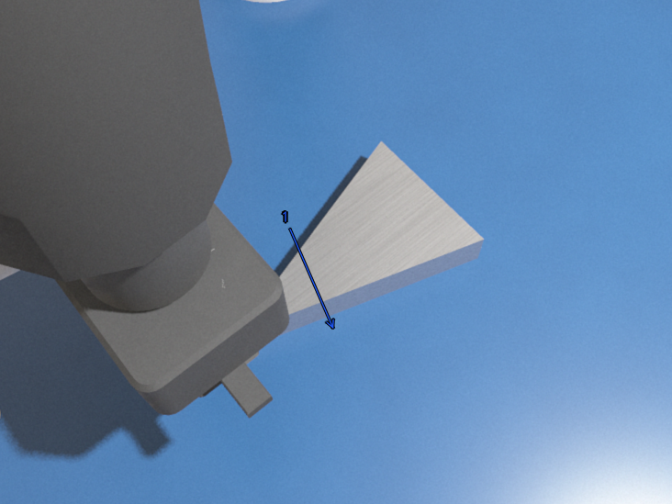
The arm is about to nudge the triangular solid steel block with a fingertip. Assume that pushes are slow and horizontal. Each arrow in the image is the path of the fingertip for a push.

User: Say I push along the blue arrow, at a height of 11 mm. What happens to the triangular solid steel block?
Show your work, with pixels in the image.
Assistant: The push goes from (289, 228) to (332, 327).
In the image, it goes mostly down.
The center of mass is at (369, 244).
The push's line passes left of the center of mass.
Pushing down, left of the center of mass, turns it counterclockwise.
Answer: It slides, and turns counterclockwise by about 40° (seen from above).
